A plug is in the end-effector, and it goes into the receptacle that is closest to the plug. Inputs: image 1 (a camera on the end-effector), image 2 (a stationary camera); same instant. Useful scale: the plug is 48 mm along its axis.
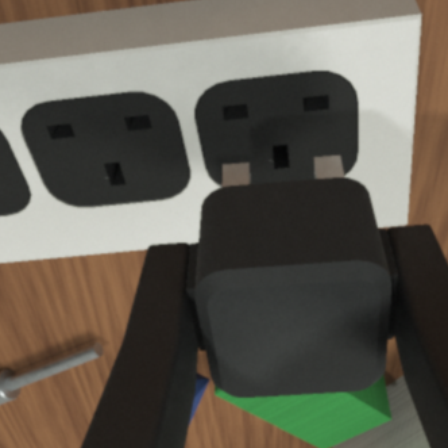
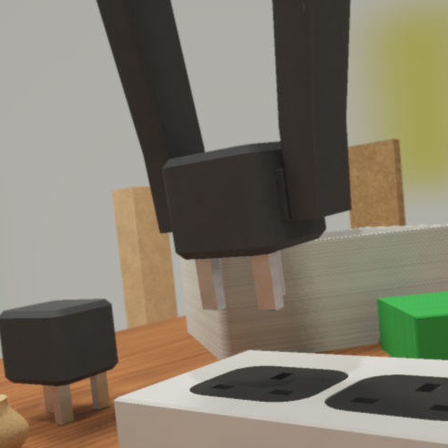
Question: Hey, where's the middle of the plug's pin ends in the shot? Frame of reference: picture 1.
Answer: (283, 196)
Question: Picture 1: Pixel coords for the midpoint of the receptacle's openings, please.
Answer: (278, 136)
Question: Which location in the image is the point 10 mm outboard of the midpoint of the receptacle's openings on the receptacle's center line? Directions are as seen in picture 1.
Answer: (280, 158)
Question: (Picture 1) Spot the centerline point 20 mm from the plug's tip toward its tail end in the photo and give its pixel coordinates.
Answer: (288, 249)
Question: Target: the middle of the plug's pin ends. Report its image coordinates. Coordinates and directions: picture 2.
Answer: (260, 302)
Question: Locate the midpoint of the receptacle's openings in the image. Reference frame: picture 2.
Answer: (268, 381)
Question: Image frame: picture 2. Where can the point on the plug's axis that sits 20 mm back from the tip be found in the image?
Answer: (251, 239)
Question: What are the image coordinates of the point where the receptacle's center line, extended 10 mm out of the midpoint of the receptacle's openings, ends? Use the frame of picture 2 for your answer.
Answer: (265, 350)
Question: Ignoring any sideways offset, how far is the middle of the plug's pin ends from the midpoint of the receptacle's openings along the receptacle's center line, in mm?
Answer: 25.5 mm
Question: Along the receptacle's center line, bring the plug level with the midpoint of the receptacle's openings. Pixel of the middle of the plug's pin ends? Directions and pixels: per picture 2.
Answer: (267, 381)
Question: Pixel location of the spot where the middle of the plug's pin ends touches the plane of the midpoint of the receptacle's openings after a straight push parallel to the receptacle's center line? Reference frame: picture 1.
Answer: (278, 135)
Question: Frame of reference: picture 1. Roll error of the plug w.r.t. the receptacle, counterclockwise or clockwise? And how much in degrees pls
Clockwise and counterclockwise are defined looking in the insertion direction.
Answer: 1.7° clockwise
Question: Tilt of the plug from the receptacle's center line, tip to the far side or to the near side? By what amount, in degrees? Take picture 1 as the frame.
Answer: 4.4° to the far side
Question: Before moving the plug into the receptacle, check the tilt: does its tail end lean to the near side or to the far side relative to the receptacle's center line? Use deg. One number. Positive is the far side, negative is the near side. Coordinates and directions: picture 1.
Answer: -4.4
